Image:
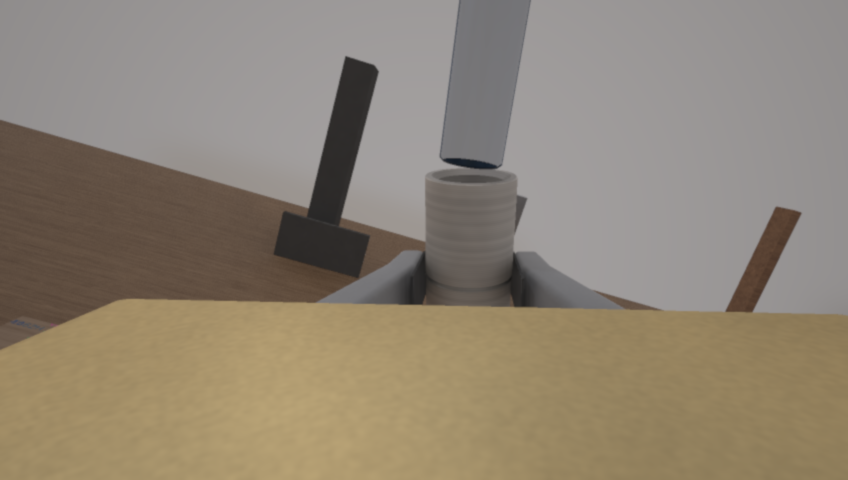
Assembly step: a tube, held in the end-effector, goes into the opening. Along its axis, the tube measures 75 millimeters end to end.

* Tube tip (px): (470, 163)
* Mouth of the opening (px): (471, 175)
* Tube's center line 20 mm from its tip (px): (479, 99)
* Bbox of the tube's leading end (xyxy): [442, 157, 498, 169]
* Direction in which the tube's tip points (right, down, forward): [-0.12, 0.94, 0.33]
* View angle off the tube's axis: 81.1 degrees
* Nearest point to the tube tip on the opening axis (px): (471, 161)
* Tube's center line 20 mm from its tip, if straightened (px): (471, 98)
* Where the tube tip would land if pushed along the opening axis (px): (469, 177)
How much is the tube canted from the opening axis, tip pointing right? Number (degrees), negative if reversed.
-7.1
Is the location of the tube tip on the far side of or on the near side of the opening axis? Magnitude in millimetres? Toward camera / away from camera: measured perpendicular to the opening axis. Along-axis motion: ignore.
Near side, 3.5 mm
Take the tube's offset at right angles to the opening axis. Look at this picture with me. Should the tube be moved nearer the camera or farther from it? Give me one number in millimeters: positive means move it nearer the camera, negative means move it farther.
-3.5 mm
